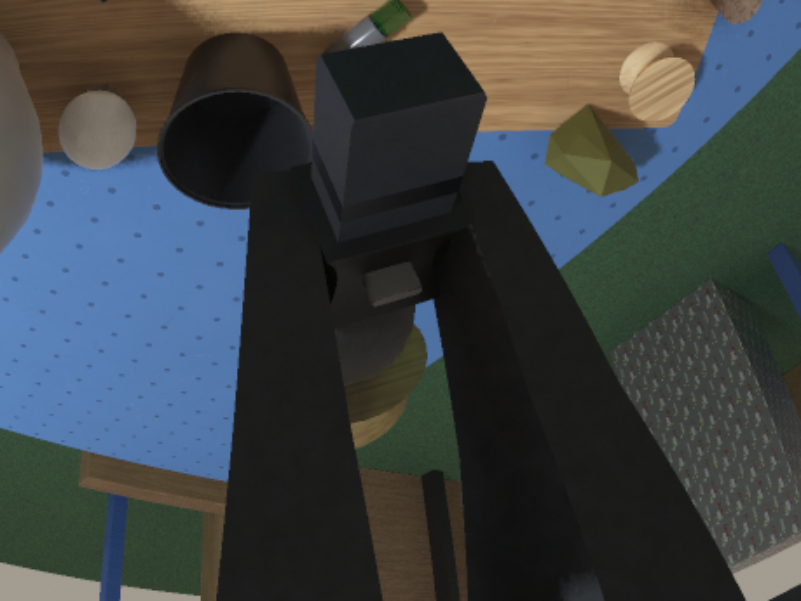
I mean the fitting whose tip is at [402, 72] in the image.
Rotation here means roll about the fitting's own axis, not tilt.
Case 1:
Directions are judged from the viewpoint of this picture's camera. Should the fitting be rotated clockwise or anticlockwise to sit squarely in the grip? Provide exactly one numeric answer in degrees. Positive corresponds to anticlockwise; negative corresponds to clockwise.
-11

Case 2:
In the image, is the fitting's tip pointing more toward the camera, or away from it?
toward
